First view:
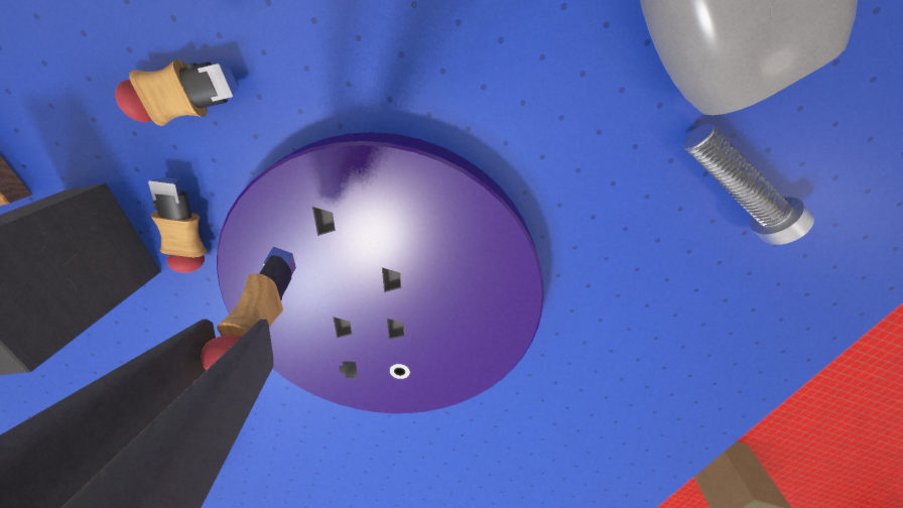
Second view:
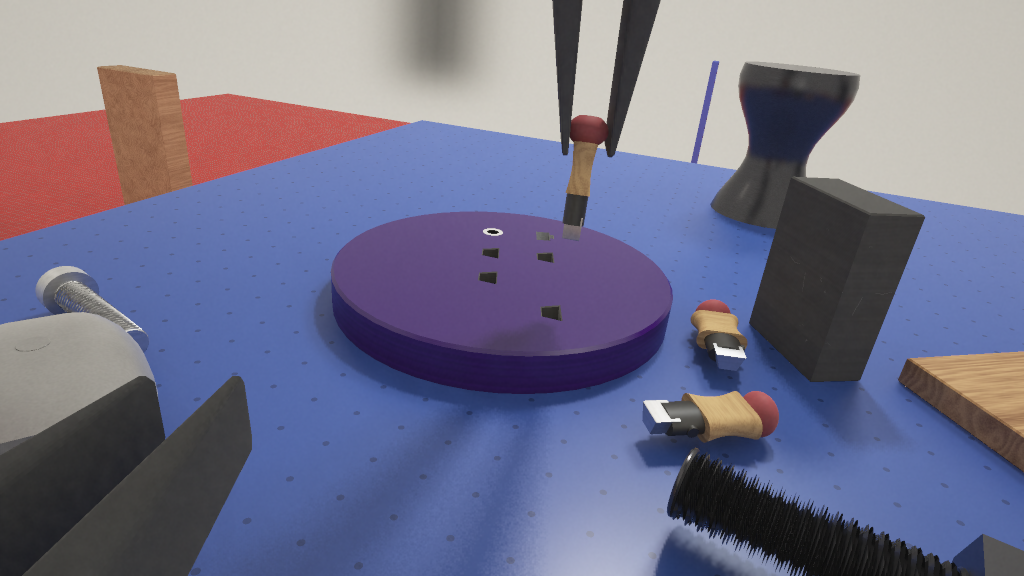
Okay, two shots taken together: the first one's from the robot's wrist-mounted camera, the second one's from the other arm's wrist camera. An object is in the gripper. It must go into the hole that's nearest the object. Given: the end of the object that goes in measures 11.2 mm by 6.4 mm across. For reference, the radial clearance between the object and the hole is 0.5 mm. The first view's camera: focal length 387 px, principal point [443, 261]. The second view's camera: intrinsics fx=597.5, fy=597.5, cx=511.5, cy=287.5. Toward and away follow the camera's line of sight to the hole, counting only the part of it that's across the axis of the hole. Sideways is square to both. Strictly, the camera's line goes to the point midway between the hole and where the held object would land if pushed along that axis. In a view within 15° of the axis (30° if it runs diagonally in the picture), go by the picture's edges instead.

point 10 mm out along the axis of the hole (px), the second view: [553, 289]
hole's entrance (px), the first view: [324, 221]
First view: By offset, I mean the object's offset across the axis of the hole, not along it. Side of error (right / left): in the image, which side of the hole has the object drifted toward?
Left
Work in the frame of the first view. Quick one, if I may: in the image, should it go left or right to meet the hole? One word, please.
right
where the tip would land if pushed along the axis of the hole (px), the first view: [315, 222]
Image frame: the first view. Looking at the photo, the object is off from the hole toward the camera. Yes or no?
No
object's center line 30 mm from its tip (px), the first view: [246, 330]
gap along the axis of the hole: 3.11 cm
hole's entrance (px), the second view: [551, 312]
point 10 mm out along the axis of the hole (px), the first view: [316, 231]
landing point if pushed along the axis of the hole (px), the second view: [560, 312]
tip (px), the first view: [285, 258]
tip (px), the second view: [570, 238]
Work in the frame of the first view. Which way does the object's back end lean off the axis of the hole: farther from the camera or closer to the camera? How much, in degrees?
farther, 13.5°
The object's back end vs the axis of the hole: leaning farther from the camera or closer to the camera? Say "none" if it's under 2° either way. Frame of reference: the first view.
farther
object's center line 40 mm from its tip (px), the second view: [588, 129]
